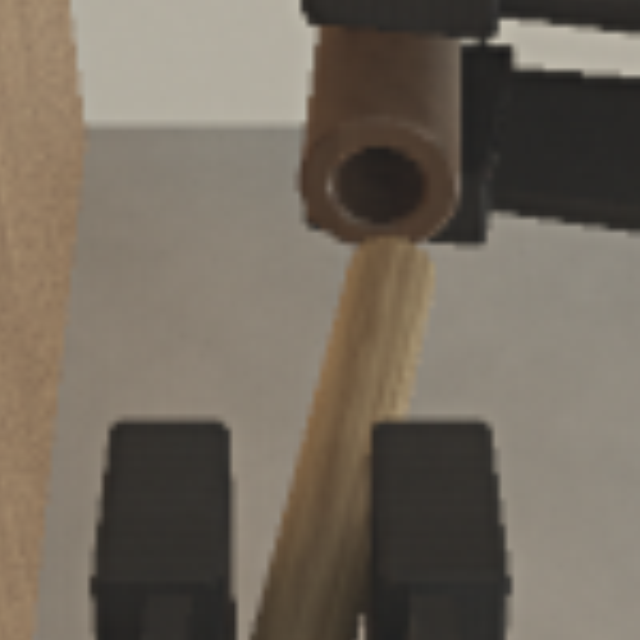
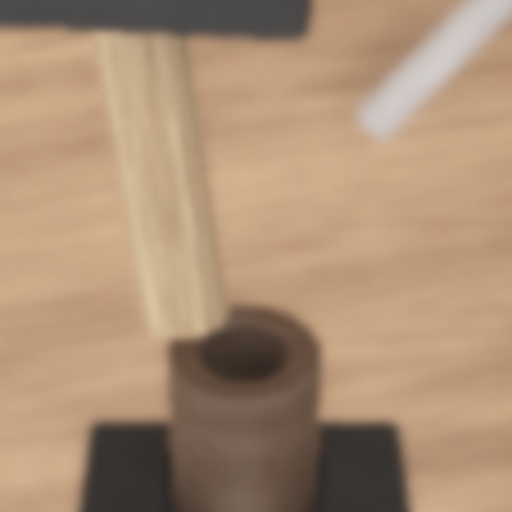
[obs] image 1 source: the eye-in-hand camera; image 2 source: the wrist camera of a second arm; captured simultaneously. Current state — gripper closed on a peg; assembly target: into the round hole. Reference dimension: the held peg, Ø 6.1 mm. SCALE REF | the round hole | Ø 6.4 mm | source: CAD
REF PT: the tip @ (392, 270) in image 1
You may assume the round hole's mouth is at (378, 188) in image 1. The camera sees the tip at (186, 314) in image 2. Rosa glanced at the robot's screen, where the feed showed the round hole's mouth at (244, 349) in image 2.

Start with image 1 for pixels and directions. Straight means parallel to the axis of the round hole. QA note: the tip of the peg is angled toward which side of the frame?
Right
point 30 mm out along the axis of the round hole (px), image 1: (358, 474)
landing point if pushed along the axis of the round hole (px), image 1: (394, 236)
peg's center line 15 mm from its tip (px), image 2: (154, 116)
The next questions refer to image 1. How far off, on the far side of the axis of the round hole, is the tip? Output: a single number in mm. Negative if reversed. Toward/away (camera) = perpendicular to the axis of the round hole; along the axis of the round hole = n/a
4.0
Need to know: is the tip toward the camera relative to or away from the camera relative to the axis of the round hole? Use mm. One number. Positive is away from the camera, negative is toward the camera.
4.0
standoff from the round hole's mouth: 4.1 mm
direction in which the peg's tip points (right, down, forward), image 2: [0.12, 0.80, 0.59]
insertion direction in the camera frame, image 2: [0.00, 0.73, 0.69]
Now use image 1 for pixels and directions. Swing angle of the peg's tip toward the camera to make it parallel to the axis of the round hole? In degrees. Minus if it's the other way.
-7
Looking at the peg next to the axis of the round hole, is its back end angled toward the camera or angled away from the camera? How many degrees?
away, 7 degrees
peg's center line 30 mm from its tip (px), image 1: (310, 610)
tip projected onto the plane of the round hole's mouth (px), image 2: (187, 360)
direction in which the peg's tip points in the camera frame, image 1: [0.21, -0.71, 0.68]
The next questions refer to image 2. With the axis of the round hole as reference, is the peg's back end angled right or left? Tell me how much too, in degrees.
left, 7 degrees
